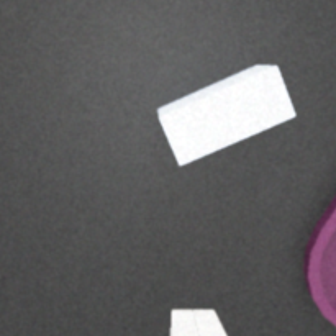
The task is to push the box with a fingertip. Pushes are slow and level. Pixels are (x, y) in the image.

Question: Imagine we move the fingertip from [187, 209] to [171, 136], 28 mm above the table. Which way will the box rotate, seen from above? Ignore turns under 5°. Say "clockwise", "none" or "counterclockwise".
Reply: clockwise
